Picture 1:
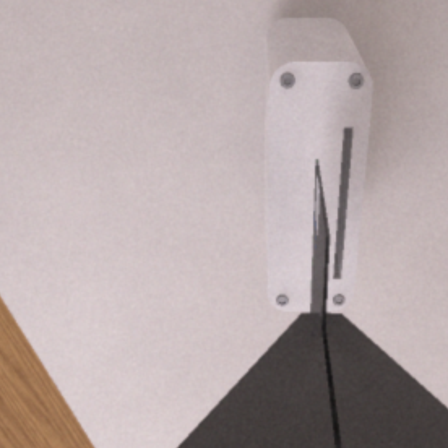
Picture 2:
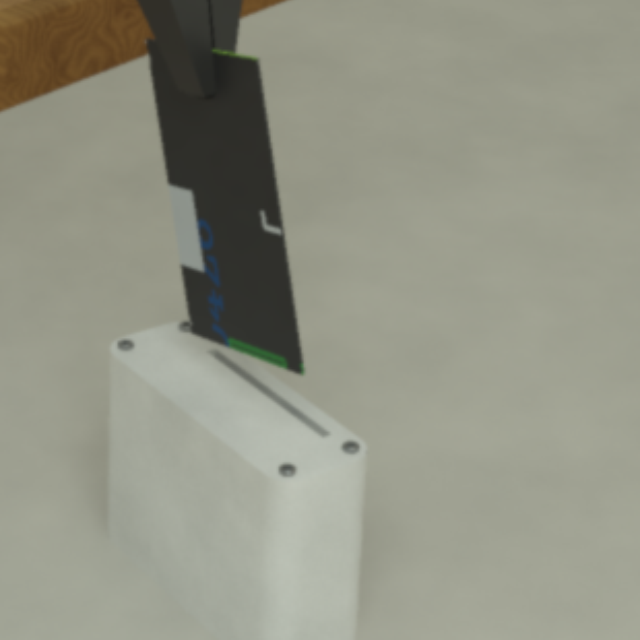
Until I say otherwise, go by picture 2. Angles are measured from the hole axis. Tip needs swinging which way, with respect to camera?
Away from the camera.
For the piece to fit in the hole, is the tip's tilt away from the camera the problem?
No
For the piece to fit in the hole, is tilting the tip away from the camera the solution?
Yes
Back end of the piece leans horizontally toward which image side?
Left
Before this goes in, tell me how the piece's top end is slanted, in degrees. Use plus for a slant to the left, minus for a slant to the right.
+10°
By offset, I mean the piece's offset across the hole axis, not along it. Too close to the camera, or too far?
Too close.
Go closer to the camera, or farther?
Farther.
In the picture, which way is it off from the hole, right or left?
left
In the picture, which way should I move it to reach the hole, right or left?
right
